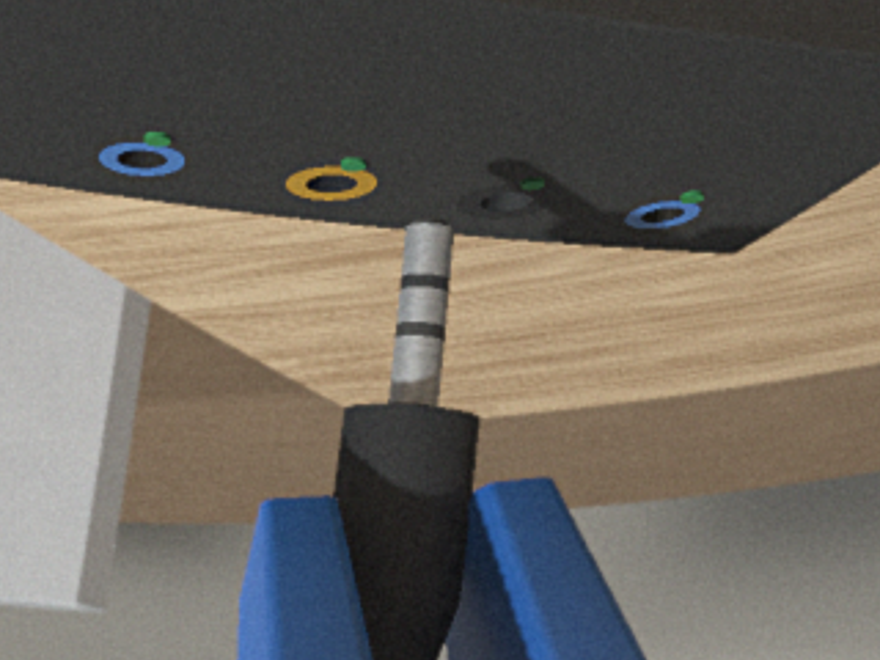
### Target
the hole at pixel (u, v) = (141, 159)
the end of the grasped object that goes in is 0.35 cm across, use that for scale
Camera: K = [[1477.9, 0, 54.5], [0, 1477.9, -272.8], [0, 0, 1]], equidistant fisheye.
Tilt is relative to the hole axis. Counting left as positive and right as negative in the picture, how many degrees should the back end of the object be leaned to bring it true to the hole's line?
-6°

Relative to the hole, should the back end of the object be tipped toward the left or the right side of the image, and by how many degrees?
Toward the right side, 6 degrees

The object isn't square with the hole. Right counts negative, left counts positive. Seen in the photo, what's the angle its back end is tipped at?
6°

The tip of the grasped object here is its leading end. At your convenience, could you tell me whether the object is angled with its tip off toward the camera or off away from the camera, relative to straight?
Toward

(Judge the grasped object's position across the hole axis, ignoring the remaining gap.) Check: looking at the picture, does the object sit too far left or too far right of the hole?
Too far right

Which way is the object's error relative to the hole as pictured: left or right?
Right

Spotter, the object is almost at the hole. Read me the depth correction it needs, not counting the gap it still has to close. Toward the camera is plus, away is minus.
-6.6 mm

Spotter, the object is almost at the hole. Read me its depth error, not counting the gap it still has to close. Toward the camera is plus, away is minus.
+6.6 mm

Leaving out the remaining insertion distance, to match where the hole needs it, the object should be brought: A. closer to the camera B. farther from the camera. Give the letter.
B
